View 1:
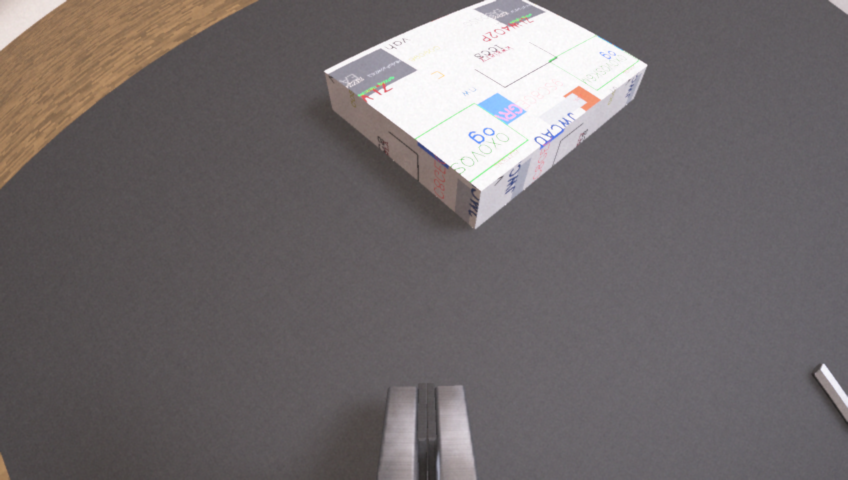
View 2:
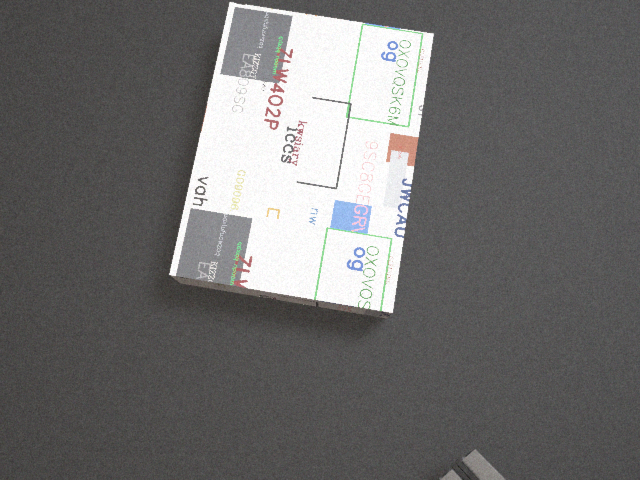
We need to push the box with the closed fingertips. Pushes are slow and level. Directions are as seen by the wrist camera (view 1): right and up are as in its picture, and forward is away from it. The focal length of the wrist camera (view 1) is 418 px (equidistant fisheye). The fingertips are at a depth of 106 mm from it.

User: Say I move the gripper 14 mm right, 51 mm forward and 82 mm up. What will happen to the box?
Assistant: It slides along with almost no turn.

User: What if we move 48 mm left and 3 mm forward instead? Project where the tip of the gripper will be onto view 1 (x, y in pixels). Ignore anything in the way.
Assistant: (260, 393)

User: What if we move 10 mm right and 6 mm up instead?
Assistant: (463, 383)

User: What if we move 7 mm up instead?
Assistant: (426, 381)

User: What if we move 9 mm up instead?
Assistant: (426, 373)

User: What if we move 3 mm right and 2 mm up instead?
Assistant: (439, 397)
